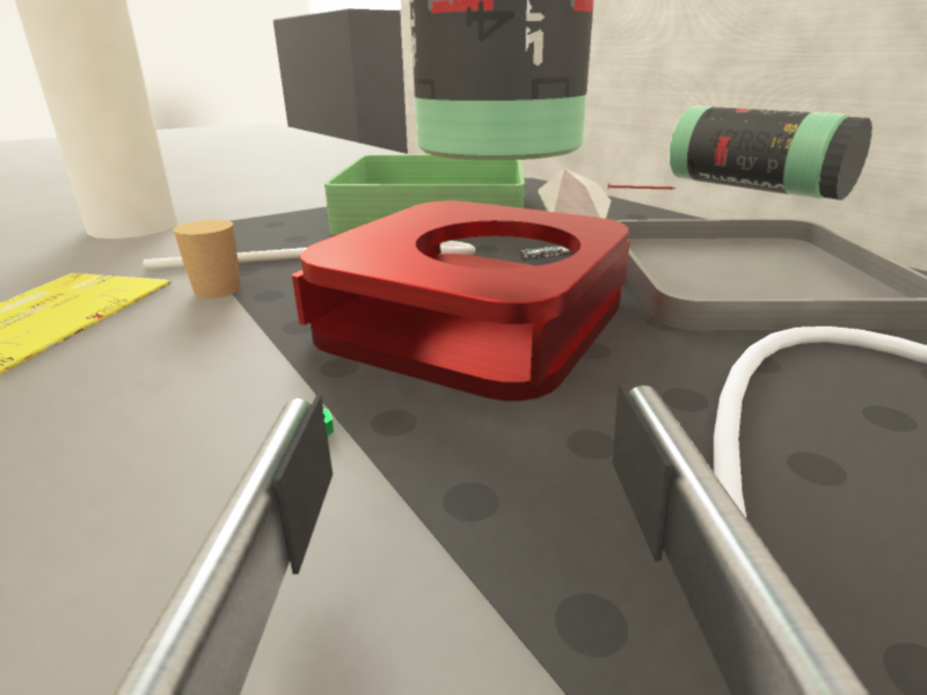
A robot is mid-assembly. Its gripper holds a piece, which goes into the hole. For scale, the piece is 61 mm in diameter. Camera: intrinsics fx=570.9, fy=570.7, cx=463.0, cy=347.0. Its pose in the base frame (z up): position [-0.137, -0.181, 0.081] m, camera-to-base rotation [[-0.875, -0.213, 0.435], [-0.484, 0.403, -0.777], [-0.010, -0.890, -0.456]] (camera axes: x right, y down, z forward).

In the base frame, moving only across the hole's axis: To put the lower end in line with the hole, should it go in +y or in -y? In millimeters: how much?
0 mm
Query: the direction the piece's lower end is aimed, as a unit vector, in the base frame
[-0.01, 0.00, -1.00]
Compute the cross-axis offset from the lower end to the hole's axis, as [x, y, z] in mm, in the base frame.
[-0.1, 0.4, 0.0]
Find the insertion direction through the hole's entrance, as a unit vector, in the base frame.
[0.00, 0.00, -1.00]
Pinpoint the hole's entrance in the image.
[497, 241]
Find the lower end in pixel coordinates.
[499, 147]
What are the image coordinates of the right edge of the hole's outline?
[580, 242]
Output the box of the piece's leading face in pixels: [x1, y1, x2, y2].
[423, 138, 576, 160]
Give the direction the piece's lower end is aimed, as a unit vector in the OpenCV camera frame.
[0.02, 0.89, 0.46]
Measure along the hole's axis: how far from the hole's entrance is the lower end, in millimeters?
36 mm
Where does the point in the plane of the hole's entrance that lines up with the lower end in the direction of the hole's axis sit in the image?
[497, 241]
